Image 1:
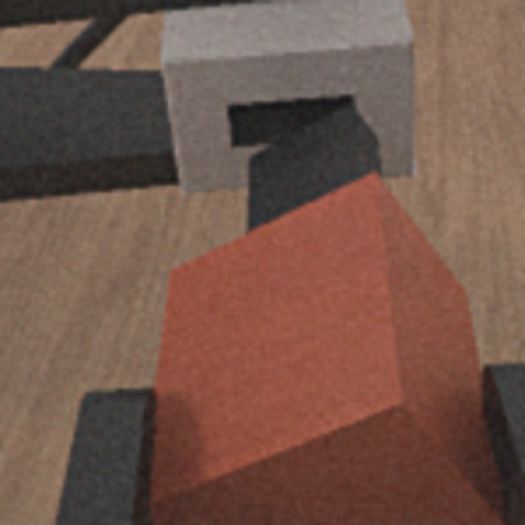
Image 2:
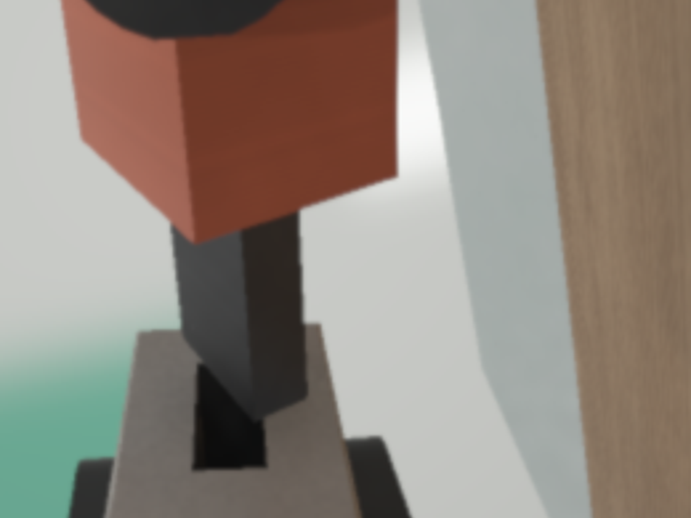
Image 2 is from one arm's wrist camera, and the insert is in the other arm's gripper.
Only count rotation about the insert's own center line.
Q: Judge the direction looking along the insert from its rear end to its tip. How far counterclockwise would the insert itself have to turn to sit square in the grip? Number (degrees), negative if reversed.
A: -28
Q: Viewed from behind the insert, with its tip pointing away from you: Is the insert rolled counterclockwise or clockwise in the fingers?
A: counterclockwise
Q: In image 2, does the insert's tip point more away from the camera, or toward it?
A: away
